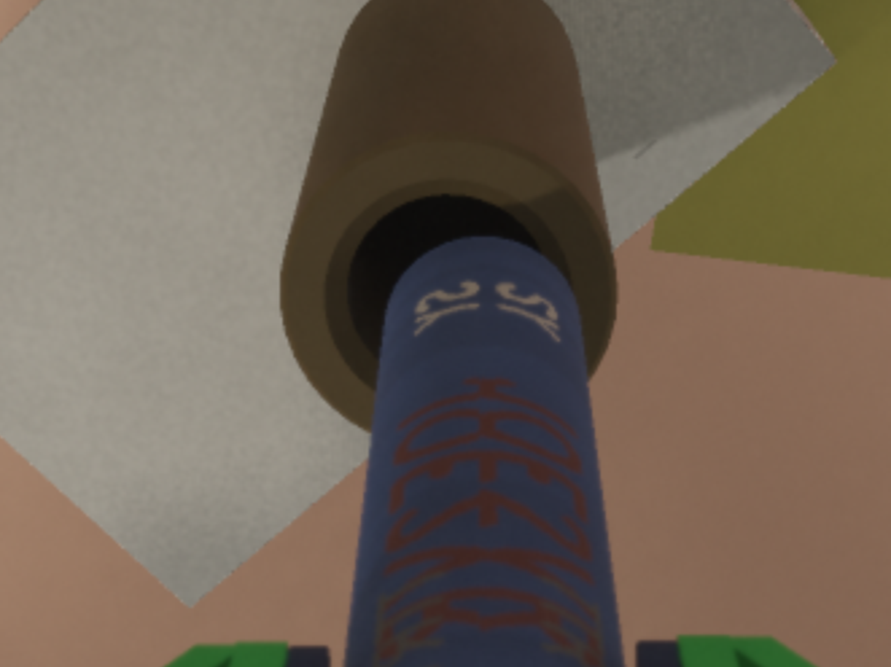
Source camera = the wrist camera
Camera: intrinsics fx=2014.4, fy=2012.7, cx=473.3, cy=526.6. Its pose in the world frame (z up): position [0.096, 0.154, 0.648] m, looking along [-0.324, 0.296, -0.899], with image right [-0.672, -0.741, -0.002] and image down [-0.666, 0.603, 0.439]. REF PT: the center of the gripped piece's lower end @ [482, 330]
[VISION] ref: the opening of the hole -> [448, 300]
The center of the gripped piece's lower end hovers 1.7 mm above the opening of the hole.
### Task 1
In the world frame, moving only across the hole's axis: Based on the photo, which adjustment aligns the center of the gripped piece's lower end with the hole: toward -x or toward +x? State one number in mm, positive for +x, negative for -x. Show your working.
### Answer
Move to the right ≈ -1.9 mm, along [-0.68, -0.73, 0.00]
Move further from the camera ≈ -1.1 mm, along [-0.73, 0.68, 0.00]
x: -1.9 × -0.68 + -1.1 × -0.73 = 2.1 mm
=> 2.1
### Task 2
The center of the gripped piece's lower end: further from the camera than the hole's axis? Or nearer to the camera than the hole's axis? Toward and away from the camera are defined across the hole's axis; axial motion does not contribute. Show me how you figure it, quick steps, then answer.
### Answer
Tip at [482, 330], hole at [448, 300]
Gap along the axis ≈ 1.7 mm
Pushed straight in, it lands at [482, 319]
Its miss has a component of 18.7 px further from the camera
Scale that way ≈ 17.51 px/mm
Offset = 18.7 / 17.51 = 1.1 mm
=> Further
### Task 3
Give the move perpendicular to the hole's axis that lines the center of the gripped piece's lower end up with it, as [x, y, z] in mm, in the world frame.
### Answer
[2.0, 0.6, 0.0]
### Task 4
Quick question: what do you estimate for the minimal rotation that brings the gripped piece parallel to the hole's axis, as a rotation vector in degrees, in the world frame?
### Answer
[0, 0, 0]
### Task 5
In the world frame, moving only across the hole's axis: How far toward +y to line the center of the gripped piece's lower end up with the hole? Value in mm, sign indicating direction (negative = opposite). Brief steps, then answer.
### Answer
Move to the right ≈ -1.9 mm, along [-0.68, -0.73, 0.00]
Move further from the camera ≈ -1.1 mm, along [-0.73, 0.68, 0.00]
y: -1.9 × -0.73 + -1.1 × 0.68 = 0.6 mm
=> 0.6
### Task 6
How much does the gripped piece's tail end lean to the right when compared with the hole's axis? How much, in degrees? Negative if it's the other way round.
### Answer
0
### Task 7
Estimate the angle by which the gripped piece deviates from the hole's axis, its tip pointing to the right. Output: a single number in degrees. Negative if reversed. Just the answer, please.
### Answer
0
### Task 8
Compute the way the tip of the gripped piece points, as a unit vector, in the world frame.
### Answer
[0.00, 0.00, -1.00]
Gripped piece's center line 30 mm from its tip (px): [483, 594]
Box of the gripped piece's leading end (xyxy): [385, 236, 580, 420]
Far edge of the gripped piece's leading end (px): [480, 420]
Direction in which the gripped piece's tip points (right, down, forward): [0.00, -0.44, 0.90]
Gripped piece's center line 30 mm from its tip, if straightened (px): [484, 594]
